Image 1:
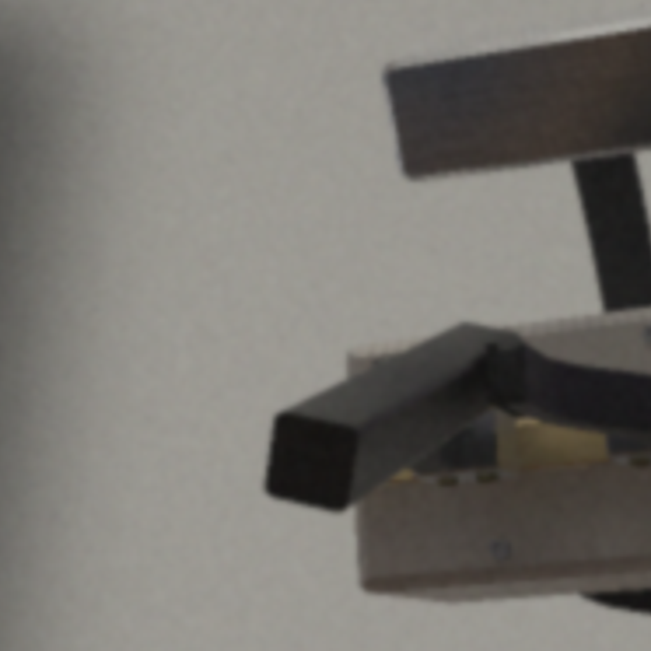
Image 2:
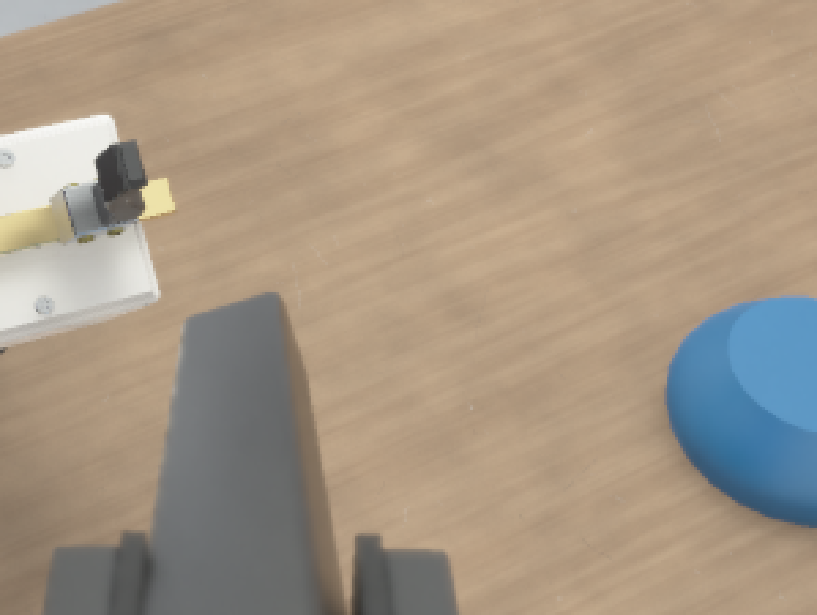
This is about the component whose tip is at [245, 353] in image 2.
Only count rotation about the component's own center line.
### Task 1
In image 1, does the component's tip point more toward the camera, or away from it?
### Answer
toward
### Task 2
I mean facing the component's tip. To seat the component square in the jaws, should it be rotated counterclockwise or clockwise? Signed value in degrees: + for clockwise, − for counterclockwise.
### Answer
-18
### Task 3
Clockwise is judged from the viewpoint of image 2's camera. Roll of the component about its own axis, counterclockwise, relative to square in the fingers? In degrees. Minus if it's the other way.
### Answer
+18
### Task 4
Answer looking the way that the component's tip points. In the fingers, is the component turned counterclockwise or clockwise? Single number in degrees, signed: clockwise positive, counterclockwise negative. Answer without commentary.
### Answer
-18
